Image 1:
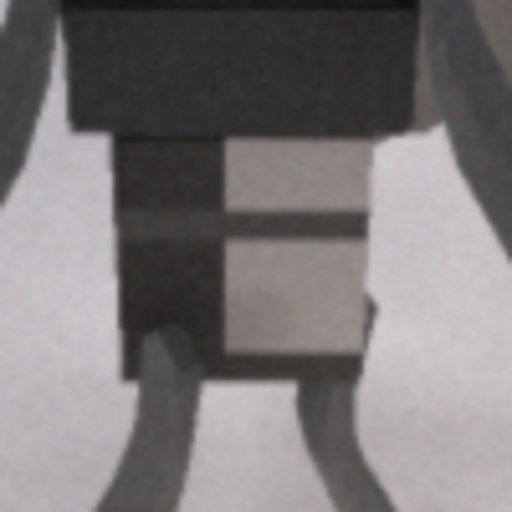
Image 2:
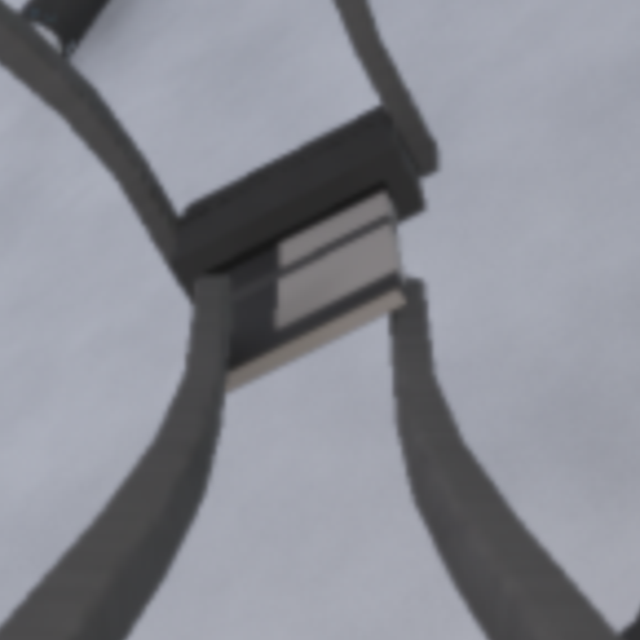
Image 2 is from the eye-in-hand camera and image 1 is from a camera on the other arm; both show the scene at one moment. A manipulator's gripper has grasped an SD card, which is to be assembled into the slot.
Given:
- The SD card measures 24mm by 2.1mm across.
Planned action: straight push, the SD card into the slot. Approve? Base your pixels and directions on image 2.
Yes. It's lined up and straight, so push it straight in.

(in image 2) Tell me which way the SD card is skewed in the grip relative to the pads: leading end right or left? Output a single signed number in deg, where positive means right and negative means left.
0

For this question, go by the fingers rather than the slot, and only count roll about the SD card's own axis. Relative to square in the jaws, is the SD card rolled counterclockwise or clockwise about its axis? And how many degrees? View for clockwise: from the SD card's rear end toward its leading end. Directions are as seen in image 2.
29° counterclockwise
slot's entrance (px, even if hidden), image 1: [240, 104]
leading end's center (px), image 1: [241, 132]
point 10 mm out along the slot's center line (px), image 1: [240, 187]
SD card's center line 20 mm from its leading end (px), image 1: [241, 290]
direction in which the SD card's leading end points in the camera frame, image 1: [0.00, -0.86, -0.51]
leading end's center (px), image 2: [297, 244]
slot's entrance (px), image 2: [296, 236]
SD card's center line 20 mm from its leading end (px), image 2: [295, 305]
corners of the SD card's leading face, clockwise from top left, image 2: [203, 283], [384, 190], [393, 205], [211, 297]
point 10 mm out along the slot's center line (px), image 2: [296, 264]
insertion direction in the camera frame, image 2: [0.00, -0.32, 0.95]
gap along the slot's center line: 3 mm
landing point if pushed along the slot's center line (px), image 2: [297, 236]
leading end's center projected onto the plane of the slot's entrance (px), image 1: [241, 104]

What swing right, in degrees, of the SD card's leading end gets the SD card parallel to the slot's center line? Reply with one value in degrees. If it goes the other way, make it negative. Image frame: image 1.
0
